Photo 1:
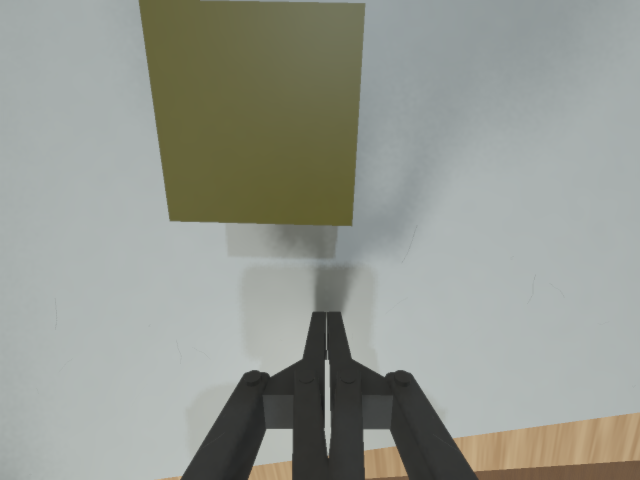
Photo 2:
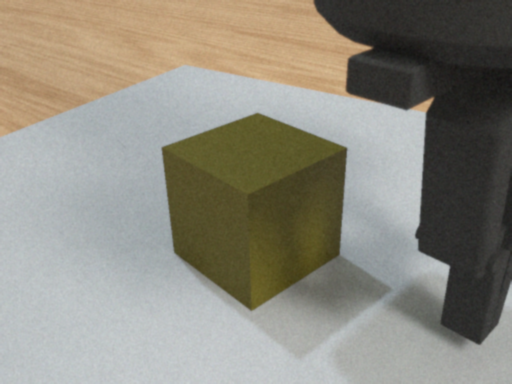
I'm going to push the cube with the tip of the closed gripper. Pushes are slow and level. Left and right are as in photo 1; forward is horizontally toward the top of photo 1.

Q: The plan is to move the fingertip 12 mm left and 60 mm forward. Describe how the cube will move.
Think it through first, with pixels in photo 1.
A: The push goes from [326, 324] to [294, 182].
In photo 1, it goes mostly up.
The center of mass is at [275, 135]. Projected to the push's height, it's at [283, 140].
The push's line passes through the center of mass.
Pushing up, through the center of mass, slides it with almost no turn.
Answer: It slides along with almost no turn.
